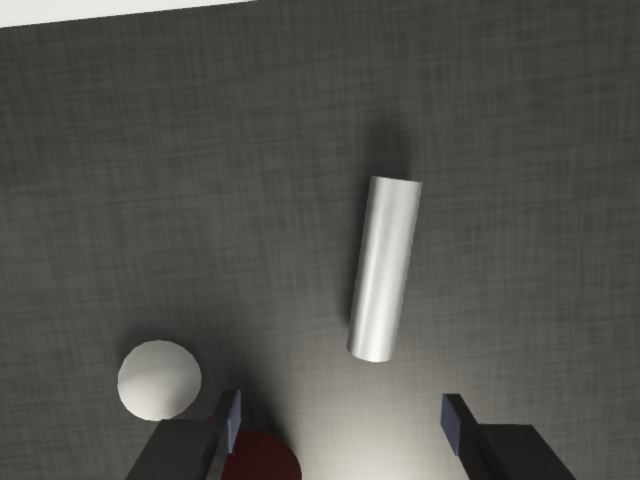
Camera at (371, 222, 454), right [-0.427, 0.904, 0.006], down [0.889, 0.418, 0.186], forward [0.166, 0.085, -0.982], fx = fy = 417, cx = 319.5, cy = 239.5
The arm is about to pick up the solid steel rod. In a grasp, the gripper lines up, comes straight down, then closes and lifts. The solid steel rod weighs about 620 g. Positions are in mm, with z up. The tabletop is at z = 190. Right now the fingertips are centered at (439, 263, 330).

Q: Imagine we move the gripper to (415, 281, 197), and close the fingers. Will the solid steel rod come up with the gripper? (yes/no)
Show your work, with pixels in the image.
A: Open fingertips: (320, 263) and (424, 265)
Their height above the table: 7 mm
Way in: clear.
The fingers overlap it by 23 mm from their tips.
Width at the pads: 30 mm
Once gripped, the pads press on it head-on.
Weight: about 620 g
Center of mass: (382, 268), 0 mm horizontally from the middle of where it's gripped
The pads can hold that.
Answer: yes

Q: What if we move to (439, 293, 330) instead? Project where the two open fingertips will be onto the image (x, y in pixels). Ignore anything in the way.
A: (324, 440) and (521, 443)

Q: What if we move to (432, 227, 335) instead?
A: (140, 349) and (355, 353)
